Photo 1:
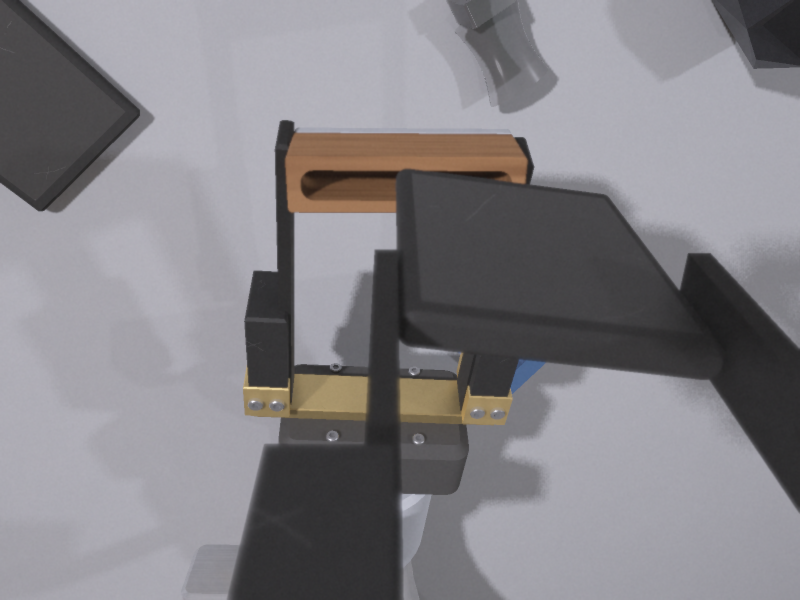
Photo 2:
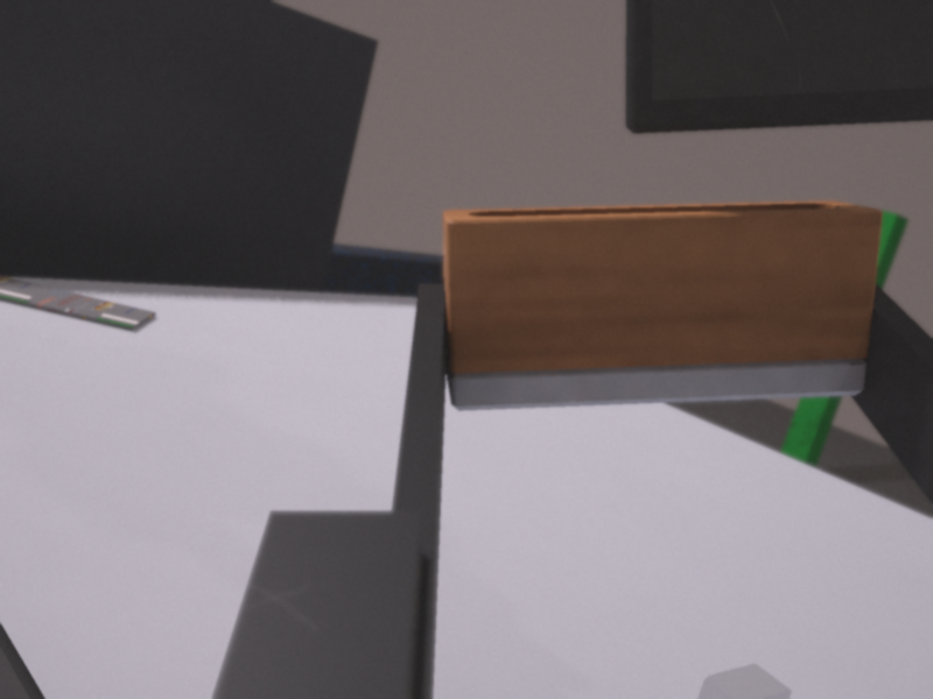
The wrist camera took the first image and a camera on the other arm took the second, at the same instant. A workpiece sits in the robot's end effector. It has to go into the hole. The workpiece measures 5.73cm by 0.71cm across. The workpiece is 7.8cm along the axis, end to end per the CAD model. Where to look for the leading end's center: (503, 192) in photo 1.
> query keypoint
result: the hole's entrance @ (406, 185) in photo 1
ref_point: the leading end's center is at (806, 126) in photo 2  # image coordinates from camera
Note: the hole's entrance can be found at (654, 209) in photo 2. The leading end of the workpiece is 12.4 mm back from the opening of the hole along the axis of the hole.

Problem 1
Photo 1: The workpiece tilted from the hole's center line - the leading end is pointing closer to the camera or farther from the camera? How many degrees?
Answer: Farther, 1°
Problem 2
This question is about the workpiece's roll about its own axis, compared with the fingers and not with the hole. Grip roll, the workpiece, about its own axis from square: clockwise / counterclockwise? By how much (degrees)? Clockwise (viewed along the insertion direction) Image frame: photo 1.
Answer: Clockwise, 7°
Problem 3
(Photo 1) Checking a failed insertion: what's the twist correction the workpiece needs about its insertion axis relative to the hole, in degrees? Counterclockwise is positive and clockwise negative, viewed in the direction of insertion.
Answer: 7°
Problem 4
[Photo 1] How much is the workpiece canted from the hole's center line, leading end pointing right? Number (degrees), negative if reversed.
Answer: 1
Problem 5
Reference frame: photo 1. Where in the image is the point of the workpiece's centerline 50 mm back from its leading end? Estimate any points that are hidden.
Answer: (536, 276)
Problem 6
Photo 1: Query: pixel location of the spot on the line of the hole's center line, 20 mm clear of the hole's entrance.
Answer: (410, 212)
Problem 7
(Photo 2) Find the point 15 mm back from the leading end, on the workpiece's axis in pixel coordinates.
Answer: (812, 26)
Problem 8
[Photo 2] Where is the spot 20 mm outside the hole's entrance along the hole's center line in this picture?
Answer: (659, 77)
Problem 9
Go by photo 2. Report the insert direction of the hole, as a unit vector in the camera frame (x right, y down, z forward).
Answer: [0.02, 0.97, 0.26]
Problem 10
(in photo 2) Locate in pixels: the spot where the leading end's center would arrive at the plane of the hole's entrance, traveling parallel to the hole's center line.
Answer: (800, 204)
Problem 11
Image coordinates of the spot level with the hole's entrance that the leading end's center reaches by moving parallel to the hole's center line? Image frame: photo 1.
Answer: (496, 176)
